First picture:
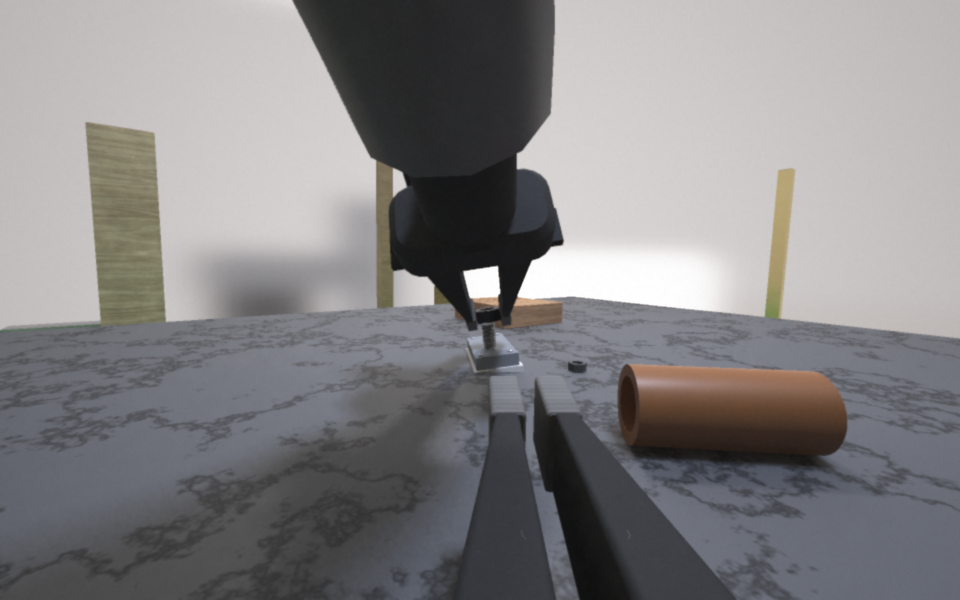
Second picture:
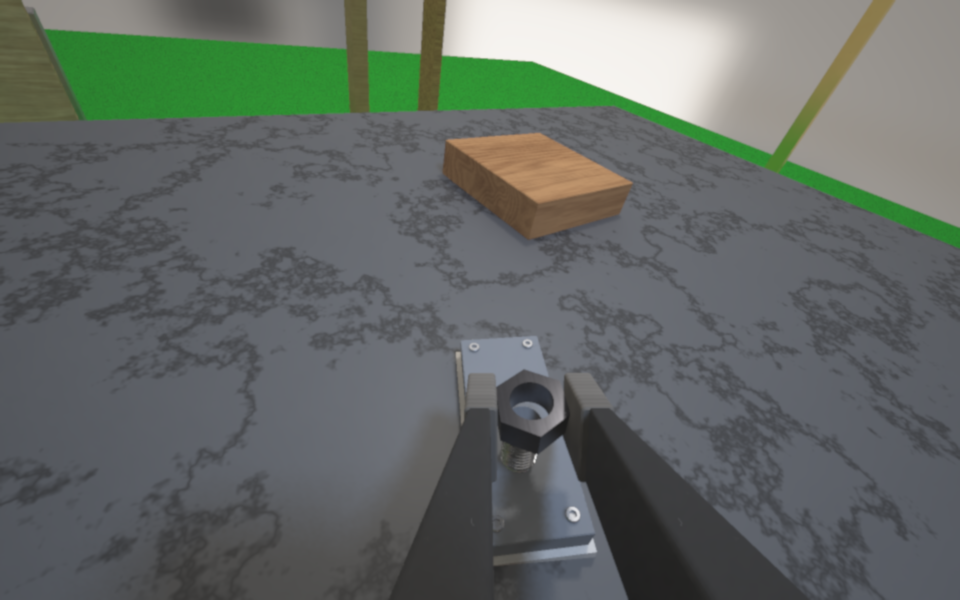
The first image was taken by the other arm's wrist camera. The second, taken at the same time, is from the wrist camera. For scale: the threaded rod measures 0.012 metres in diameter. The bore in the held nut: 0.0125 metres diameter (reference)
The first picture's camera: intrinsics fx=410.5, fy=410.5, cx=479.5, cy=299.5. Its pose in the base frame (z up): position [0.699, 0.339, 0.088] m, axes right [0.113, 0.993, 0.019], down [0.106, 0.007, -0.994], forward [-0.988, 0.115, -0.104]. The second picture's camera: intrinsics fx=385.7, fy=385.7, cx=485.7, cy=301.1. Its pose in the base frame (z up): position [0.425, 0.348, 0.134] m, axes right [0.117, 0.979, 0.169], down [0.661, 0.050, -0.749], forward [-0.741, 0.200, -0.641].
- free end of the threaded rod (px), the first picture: (487, 323)
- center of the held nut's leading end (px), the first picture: (488, 321)
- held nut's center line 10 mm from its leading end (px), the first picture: (487, 309)
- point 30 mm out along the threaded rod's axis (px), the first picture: (483, 287)
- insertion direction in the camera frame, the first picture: [0.11, 0.99, 0.12]
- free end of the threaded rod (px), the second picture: (523, 421)
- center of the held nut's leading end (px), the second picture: (529, 420)
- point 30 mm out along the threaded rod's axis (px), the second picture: (536, 356)
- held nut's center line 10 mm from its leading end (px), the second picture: (531, 400)
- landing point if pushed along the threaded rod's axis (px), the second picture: (528, 423)
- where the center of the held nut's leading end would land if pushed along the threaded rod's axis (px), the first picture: (489, 323)
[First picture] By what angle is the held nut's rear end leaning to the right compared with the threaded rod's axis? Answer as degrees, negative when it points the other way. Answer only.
-2
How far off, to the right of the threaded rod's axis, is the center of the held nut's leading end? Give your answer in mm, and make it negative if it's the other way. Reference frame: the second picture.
1
